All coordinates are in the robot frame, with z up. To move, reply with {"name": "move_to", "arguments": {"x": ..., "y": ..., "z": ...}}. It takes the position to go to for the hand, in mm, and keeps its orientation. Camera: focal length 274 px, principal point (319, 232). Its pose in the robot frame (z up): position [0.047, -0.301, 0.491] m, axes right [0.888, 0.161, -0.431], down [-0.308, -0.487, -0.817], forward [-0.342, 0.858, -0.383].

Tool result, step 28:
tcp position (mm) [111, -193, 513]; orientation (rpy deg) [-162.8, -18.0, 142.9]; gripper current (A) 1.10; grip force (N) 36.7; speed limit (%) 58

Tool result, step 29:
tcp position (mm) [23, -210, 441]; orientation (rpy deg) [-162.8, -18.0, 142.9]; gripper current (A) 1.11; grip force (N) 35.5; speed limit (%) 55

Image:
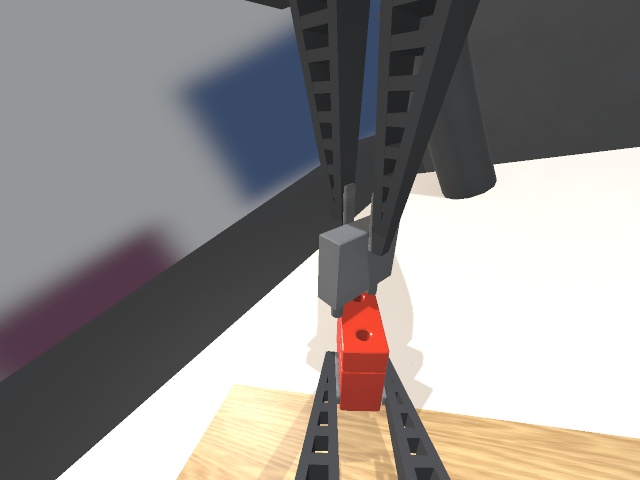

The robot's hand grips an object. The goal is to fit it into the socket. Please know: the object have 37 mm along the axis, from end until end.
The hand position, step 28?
[111, -193, 513]
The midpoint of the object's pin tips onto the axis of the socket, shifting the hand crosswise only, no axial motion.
{"name": "move_to", "arguments": {"x": 26, "y": -213, "z": 440}}
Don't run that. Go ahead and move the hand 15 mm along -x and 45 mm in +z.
{"name": "move_to", "arguments": {"x": 8, "y": -210, "z": 486}}
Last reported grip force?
35.5 N
